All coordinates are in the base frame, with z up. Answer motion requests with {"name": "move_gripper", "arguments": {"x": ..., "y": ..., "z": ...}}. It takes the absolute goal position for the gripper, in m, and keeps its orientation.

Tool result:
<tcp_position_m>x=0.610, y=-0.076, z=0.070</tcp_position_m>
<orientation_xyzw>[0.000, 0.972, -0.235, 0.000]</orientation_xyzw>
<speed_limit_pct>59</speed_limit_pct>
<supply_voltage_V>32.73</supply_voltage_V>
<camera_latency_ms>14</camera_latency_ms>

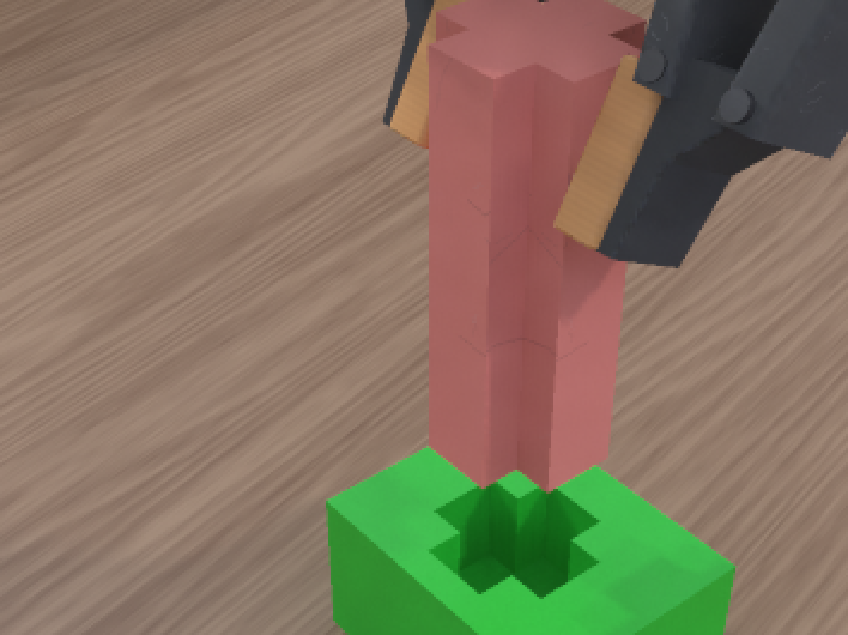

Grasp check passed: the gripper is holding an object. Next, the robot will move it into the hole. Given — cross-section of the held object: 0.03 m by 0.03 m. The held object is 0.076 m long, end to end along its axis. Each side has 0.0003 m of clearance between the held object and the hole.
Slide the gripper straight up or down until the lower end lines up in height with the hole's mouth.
{"name": "move_gripper", "arguments": {"x": 0.610, "y": -0.076, "z": 0.045}}
